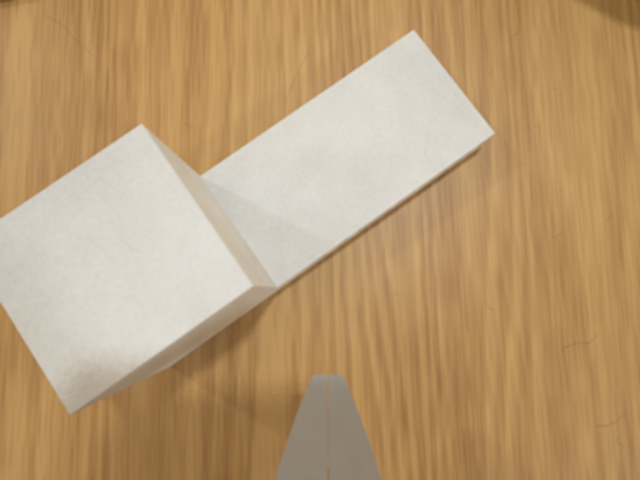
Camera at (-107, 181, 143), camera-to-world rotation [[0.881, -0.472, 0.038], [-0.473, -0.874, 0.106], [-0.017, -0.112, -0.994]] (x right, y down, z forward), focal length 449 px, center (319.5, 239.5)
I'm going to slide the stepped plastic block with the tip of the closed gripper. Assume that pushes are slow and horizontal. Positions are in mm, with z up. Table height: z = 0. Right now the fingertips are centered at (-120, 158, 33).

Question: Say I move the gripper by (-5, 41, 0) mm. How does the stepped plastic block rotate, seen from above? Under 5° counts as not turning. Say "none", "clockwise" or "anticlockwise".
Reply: none

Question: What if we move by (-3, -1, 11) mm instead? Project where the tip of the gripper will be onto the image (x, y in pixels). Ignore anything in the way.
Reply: (316, 425)

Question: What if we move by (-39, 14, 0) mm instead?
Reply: (155, 426)

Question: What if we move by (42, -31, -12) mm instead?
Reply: (527, 420)
